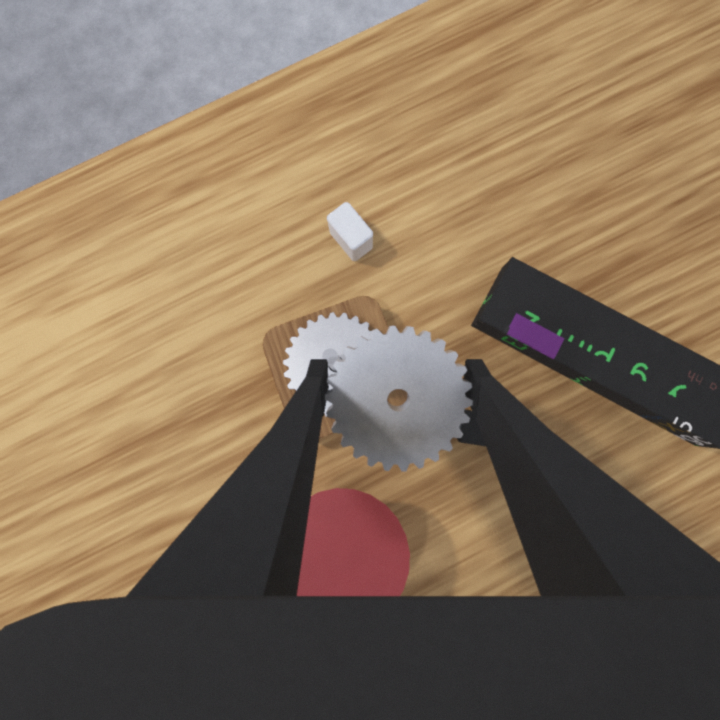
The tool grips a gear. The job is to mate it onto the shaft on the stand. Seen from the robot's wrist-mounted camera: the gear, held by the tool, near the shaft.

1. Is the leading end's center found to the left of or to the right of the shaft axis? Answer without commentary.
Right
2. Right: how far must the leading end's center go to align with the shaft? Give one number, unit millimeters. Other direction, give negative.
-27.6
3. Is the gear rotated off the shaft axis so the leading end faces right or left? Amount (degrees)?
Right, 0.5°
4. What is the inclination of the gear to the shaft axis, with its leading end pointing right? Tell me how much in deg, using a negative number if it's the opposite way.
0.5
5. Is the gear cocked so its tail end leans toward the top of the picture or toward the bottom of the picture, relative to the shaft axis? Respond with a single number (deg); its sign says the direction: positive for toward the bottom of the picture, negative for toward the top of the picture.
11.5
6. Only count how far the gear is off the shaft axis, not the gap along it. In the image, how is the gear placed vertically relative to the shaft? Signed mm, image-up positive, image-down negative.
-17.2 mm
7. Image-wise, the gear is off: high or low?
Low
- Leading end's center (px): x=396, y=395
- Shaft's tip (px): x=330, y=356
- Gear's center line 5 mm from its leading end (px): x=397, y=397
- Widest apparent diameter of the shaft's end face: 16 px
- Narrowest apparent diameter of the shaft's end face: 15 px
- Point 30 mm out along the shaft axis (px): x=322, y=346
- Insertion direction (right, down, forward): [0.00, 0.10, 1.00]
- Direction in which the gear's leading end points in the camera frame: [0.01, -0.10, 0.99]
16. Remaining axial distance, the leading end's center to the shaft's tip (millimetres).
Can't tell exactly from nearly end-on: roughly 7 to 26 mm. A side view would help.
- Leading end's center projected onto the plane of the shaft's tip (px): x=394, y=396
